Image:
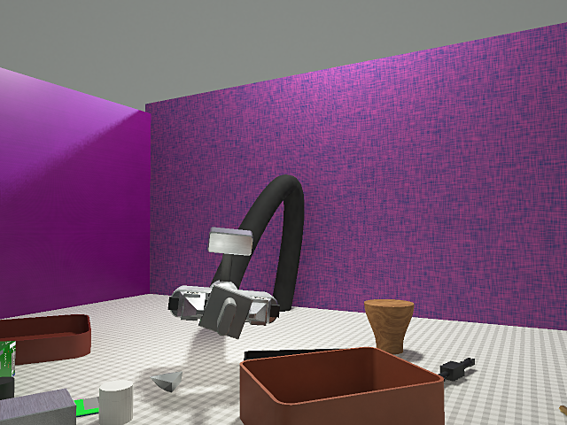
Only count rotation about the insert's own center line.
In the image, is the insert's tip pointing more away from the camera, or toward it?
toward
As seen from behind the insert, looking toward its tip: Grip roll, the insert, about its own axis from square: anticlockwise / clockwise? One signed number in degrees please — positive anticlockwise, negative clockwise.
15
